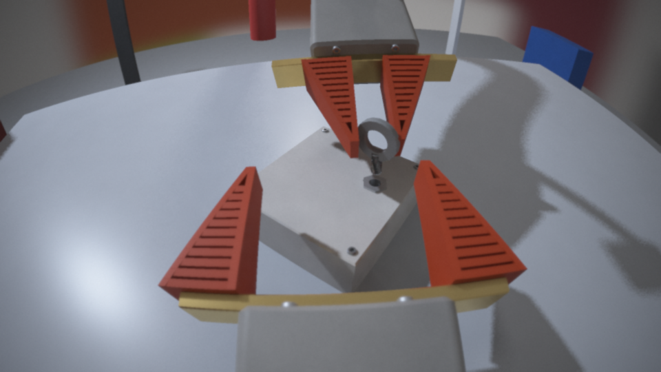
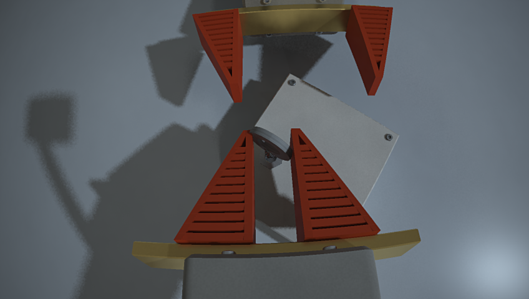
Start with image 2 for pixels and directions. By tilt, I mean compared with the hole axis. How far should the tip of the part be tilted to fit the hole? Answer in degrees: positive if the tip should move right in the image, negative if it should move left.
+5°
